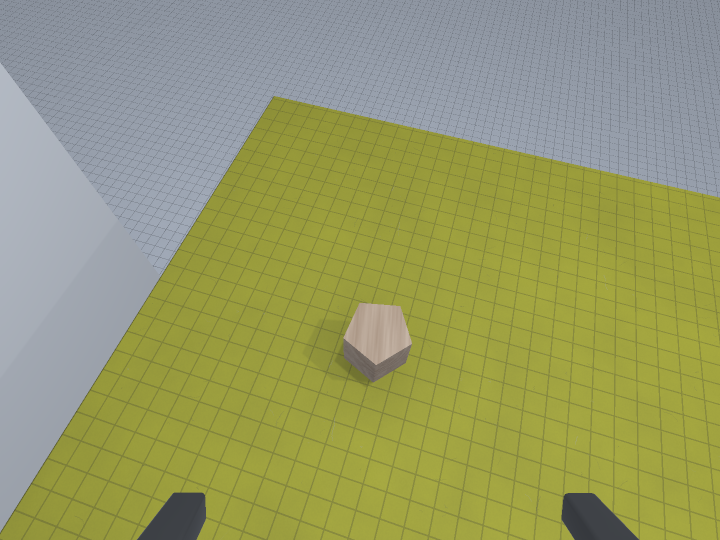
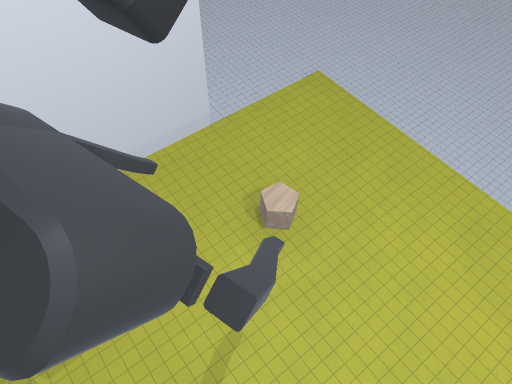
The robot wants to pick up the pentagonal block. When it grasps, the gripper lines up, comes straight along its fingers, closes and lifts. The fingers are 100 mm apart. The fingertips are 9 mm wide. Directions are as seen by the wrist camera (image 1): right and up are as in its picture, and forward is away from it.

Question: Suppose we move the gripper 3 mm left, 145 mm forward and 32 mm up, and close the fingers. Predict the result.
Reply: It's held firmly, and lifts cleanly.

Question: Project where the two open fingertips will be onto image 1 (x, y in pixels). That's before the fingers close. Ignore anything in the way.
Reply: (283, 325) and (447, 327)

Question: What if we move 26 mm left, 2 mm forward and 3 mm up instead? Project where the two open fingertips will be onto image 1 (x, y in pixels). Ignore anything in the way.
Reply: (114, 492) and (467, 493)

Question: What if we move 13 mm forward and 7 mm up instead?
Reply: (220, 461) and (543, 462)

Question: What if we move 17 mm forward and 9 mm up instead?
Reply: (224, 449) and (538, 450)

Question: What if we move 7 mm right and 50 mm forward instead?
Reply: (269, 437) and (522, 439)

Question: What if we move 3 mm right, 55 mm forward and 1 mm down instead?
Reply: (261, 435) and (508, 436)

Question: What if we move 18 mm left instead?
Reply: (142, 507) and (500, 507)
